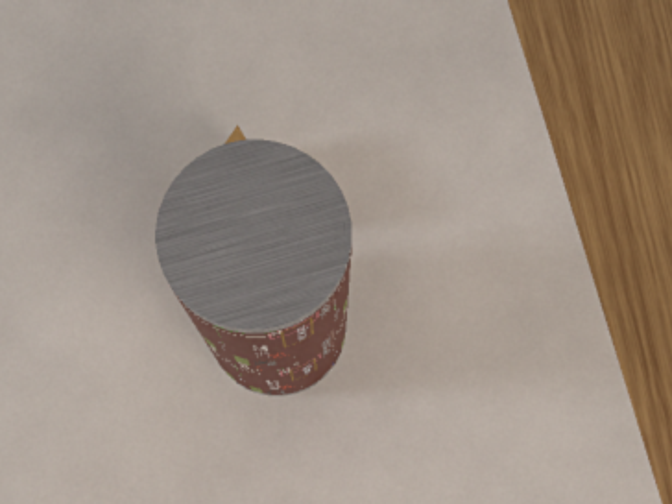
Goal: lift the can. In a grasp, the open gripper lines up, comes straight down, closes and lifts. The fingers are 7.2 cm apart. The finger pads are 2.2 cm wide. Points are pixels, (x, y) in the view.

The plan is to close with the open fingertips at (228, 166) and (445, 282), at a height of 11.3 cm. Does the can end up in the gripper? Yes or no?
No
